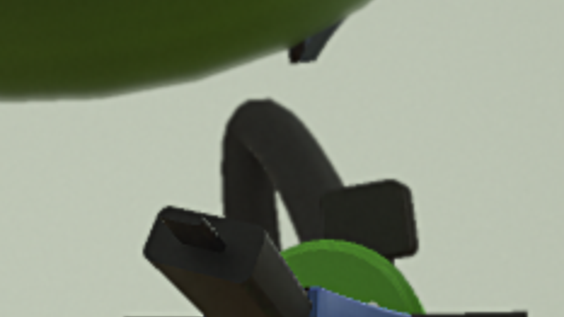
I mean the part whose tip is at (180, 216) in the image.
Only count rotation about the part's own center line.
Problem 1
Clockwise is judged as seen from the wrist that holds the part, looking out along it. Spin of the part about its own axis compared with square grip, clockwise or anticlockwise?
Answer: Anticlockwise
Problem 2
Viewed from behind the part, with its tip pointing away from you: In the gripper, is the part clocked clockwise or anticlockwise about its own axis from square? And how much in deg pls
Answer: 15 deg anticlockwise
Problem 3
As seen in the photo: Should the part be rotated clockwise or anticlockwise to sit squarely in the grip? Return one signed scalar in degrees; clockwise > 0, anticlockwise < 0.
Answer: -15
